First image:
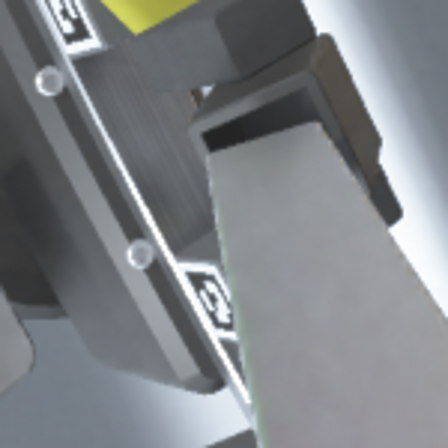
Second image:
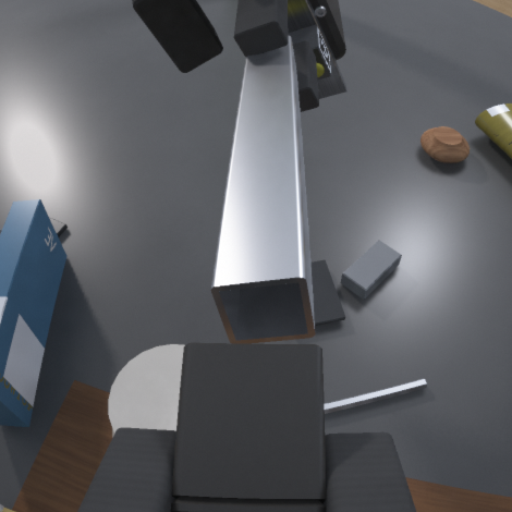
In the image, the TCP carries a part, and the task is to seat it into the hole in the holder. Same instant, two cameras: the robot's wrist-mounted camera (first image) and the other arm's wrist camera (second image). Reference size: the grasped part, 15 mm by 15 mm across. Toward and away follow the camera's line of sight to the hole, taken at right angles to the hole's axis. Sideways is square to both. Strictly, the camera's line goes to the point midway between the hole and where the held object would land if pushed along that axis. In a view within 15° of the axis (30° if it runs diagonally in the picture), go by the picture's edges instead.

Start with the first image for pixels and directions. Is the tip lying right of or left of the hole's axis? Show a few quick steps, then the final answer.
Tip at [279, 194], hole at [278, 162]
Gap along the axis ≈ 9.9 mm
Pushed straight in, it lands at [288, 169]
Its miss has a component of 11.9 px right
Scale that way ≈ 7.68 px/mm
Offset = 11.9 / 7.68 = 1.5 mm
=> right
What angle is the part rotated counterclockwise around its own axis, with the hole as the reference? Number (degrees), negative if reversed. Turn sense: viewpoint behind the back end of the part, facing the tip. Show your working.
Across its tip, its midline runs from [221, 212] to [336, 176]
Matched to the hole, that would run from [225, 221] to [333, 167]
So it's rolled about 9° clockwise
=> -9
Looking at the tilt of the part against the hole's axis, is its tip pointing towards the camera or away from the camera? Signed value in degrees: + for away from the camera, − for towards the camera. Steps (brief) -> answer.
Tip at [279, 194]
50 mm back along its center line: [328, 321]
If it were straight, that would be at [212, 375]
The difference has a component of 85.3 px towards the camera
At about 9.99 px/mm, that's 85.3 / 9.99 = 8.5 mm
Its back end leans asin(8.5 / 50) = 10° that way, so its tip points away from the camera
=> 10
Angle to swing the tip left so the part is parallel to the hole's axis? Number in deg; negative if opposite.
-9
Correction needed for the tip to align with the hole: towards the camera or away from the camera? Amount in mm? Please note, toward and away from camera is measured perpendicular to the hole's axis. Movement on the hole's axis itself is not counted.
0.4 mm towards
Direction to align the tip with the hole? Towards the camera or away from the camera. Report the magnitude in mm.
0.4 mm towards
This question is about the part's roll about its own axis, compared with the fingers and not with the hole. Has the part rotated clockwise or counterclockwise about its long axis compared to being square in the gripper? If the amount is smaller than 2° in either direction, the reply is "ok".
counterclockwise
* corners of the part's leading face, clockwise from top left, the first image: [203, 155], [319, 119], [353, 232], [239, 268]
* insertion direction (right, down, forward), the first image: [-0.05, -0.29, 0.95]
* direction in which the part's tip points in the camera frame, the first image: [-0.27, -0.19, 0.94]
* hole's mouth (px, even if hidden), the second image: [254, 368]
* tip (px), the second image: [265, 313]
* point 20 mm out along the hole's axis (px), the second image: [258, 259]
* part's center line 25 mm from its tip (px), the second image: [268, 218]
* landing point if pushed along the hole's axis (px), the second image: [264, 370]
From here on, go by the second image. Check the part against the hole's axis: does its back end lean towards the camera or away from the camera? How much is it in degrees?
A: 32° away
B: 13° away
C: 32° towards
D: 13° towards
B
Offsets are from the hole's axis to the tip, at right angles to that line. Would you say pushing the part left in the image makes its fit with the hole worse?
No
